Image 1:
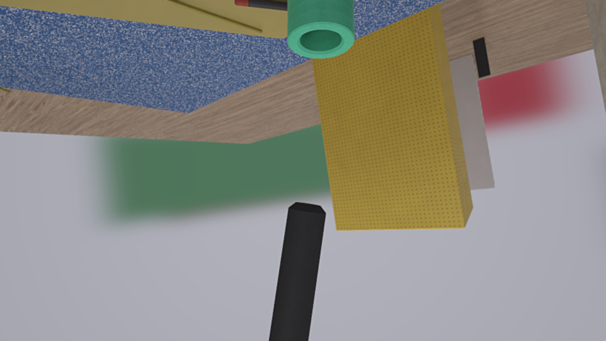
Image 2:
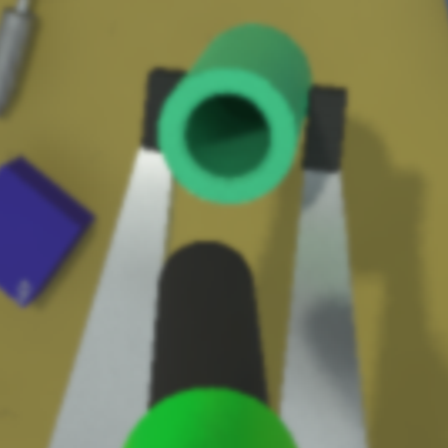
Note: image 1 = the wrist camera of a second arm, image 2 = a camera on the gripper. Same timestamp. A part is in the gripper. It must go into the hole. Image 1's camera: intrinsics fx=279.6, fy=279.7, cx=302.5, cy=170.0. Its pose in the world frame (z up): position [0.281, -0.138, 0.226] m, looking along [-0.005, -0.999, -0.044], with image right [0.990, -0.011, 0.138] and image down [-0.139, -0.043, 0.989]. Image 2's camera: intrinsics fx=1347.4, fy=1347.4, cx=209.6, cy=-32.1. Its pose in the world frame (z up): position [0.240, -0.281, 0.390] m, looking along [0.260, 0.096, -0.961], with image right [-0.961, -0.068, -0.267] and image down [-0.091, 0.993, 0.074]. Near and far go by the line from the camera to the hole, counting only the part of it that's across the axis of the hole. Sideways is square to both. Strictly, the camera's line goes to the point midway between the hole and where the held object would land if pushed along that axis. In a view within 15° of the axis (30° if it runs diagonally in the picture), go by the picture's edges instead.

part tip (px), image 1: [308, 203]
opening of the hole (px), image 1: [320, 43]
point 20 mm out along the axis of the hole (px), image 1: [320, 100]
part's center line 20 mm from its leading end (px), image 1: [298, 268]
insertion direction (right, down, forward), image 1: [0.00, -1.00, 0.08]
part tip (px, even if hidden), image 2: [205, 281]
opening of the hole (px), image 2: [226, 136]
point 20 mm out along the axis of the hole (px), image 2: [210, 169]
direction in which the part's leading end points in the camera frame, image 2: [-0.01, -0.12, 0.99]
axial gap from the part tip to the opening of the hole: 54.6 mm
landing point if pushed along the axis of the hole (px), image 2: [250, 164]
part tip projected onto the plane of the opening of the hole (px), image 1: [308, 36]
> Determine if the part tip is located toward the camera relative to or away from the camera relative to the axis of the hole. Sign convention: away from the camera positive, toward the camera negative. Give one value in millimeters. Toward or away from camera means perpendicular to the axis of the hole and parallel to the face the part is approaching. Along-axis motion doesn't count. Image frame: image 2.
2.6
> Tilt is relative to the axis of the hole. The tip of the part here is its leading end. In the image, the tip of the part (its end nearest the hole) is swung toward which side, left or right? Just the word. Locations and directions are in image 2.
left
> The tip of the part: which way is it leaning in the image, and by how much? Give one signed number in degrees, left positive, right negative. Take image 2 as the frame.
7.5°
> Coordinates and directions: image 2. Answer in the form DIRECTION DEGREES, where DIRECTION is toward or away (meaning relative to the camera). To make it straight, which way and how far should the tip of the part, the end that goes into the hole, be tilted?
toward 3.4
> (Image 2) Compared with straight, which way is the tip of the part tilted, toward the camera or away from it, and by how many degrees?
Away from the camera, 3.4°
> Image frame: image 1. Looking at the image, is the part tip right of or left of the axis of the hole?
left
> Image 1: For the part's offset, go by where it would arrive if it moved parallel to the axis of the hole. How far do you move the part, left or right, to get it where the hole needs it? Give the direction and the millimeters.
4.1 mm right
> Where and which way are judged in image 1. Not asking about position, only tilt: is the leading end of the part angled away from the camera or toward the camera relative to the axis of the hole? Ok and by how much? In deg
toward, 0.5 deg
